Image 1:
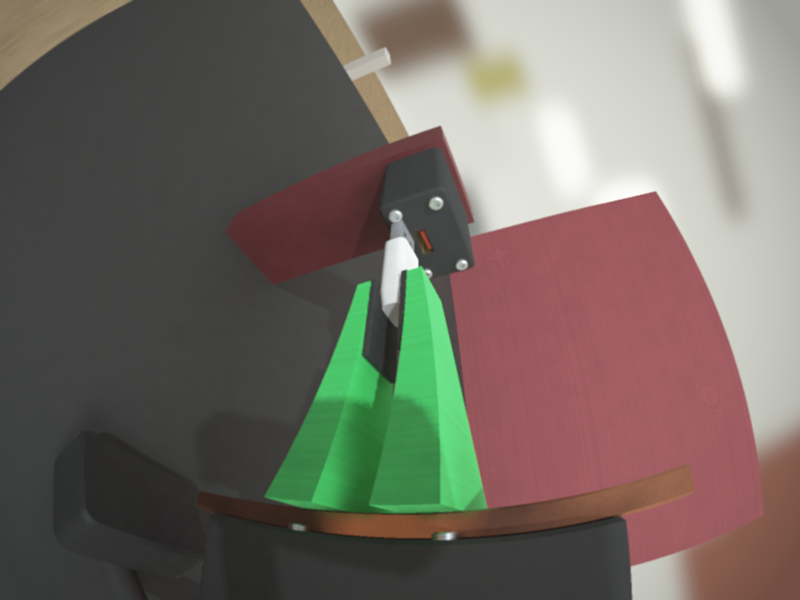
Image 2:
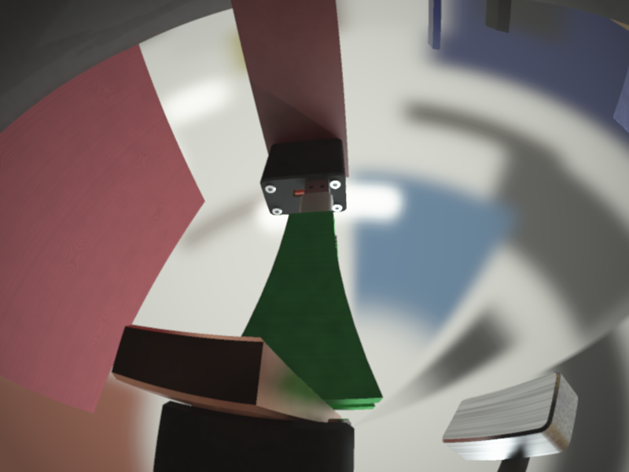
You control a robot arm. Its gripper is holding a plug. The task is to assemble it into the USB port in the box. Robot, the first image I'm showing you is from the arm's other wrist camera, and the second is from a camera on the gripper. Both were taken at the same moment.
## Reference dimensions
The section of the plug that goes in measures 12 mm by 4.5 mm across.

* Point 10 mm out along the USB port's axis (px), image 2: [302, 206]
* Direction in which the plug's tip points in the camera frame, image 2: [0.04, -0.76, 0.65]
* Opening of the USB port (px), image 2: [303, 192]
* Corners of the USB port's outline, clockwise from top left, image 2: [291, 190], [315, 188], [316, 195], [293, 197]
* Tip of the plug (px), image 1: [403, 232]
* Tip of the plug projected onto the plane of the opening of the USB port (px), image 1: [403, 232]
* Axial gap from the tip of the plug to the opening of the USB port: 0 mm
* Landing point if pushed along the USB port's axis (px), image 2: [317, 183]
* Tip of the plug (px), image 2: [317, 183]
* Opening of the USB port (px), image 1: [424, 242]
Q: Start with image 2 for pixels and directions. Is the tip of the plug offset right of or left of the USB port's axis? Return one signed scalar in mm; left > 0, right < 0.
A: -7
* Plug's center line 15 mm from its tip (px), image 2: [316, 203]
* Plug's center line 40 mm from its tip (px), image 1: [398, 311]
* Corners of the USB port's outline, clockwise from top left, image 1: [412, 232], [424, 229], [434, 251], [423, 254]
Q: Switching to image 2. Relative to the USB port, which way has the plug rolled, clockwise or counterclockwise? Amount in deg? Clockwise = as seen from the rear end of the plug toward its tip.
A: Counterclockwise, 1 degree
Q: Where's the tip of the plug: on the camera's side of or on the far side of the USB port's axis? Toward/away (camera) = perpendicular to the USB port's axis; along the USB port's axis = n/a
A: Camera's side
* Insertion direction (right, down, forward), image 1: [0.04, -0.76, 0.65]
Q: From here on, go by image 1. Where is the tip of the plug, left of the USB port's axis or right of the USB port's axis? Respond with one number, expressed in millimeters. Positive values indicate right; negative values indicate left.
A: -8
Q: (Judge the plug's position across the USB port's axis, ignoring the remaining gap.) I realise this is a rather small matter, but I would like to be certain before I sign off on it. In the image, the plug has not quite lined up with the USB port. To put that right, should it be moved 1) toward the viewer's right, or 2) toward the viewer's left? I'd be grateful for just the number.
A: 1
